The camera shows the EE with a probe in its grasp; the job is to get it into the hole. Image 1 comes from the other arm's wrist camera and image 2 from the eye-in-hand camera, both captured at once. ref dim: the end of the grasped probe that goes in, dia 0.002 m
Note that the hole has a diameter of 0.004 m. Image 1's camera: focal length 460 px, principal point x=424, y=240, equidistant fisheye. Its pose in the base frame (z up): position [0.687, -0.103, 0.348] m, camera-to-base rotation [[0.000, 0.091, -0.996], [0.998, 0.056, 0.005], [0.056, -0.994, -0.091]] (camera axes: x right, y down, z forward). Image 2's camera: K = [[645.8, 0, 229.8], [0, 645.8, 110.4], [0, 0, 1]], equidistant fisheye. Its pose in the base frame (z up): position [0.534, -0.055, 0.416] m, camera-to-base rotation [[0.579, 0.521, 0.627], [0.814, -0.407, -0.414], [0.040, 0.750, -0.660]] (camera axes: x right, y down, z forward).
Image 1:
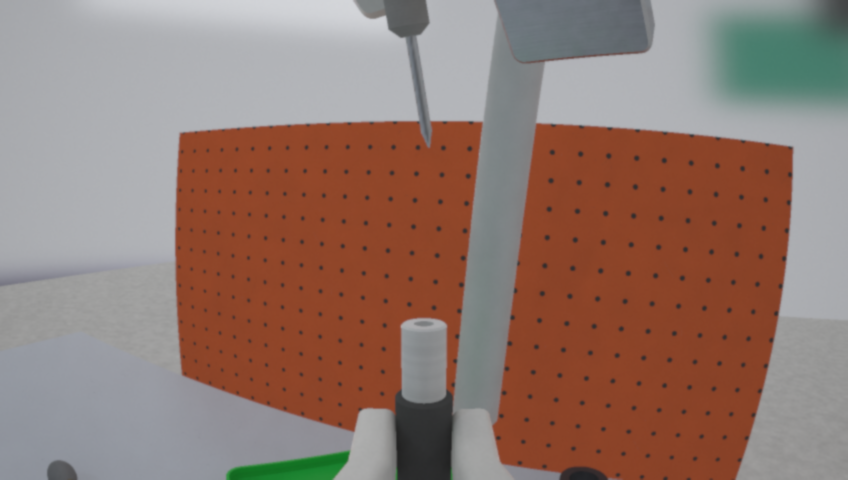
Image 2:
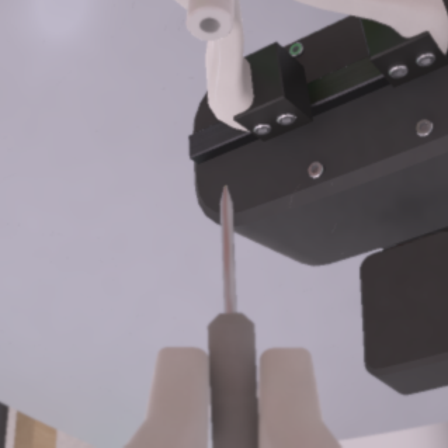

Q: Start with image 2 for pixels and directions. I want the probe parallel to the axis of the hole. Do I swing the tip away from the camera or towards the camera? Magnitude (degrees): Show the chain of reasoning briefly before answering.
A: If it were straight, the probe would be seen about 57° from end-on
It's seen about 77° from end-on
Its rear end leans 77 - 57 = 20° away from the camera, so its tip points towards the camera
Answer: 20 deg away
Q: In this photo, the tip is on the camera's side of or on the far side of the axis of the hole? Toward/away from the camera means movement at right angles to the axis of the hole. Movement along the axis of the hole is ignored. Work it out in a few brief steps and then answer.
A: Image 2: tip at x=225, y=185, hole at x=209, y=25
Image 1: tip at x=429, y=147, hole at x=423, y=323
Let g be the gap along the axis, d the offset away from image 2's camera, and s the offset to the right in image 2
s ≈ 3.6 mm
In image 2 it looks 25.2 mm out along the axis: 0.68 g + 0.73 d - 0.02 s = 25.2
In image 1 it looks 31.3 mm out along the axis: 0.96 g - 0.21 d - 0.16 s = 31.3
Solving: g = 33.9 mm, d = 3.1 mm
Answer: far side
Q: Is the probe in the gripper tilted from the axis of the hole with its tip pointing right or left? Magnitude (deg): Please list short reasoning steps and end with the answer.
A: Tip at x=225, y=185
30 mm back along its center line: x=233, y=375
If it were straight, that would be at x=222, y=367
The difference has a component of 12.3 px right
At about 6.93 px/mm, that's 12.3 / 6.93 = 1.8 mm
Its rear end leans asin(1.8 / 30) = 3° that way, so its tip points left
Answer: 3 deg left
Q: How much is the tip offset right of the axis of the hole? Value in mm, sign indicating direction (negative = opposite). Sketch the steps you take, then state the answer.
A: Tip at x=225, y=185, hole at x=209, y=25
Gap along the axis ≈ 33.8 mm
Pushed straight in, it lands at x=228, y=37
Its miss has a component of 18.6 px right
Scale that way ≈ 5.22 px/mm
Offset = 18.6 / 5.22 = 3.6 mm
Answer: 3.6
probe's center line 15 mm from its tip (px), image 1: x=415, y=65
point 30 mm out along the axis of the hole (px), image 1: x=423, y=169
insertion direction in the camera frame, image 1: [0.00, 1.00, 0.09]
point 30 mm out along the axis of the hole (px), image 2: x=204, y=154
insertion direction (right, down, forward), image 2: [0.01, -0.77, 0.64]
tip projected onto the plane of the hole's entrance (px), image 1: x=428, y=330
